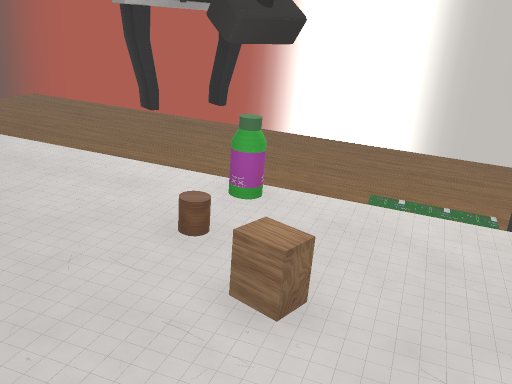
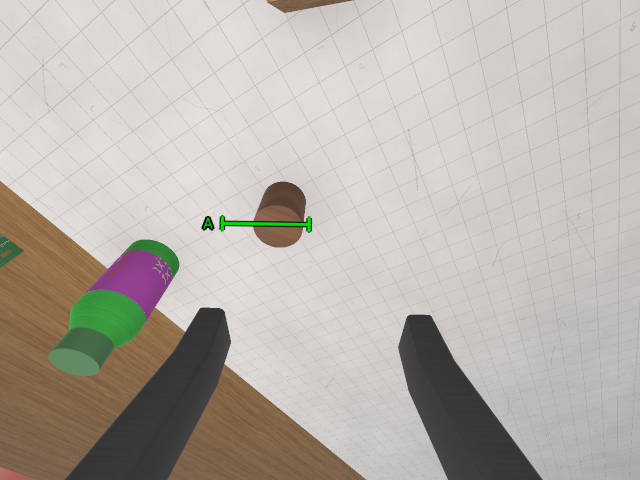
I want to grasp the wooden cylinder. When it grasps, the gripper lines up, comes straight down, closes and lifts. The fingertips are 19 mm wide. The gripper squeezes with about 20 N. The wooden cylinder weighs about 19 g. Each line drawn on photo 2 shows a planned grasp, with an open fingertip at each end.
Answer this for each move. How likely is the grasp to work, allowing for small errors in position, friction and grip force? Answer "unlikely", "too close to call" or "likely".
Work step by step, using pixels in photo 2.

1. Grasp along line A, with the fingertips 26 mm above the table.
Open fingertips: [222, 223] and [309, 224]
Way in: clear.
The fingers overlap it by 12 mm from their tips.
Width at the pads: 32 mm
Once gripped, the pads press on it head-on.
Weight: about 19 g
Center of mass: [281, 213], 5 mm horizontally from the middle of where it's gripped
The pads can hold that.
Answer: likely
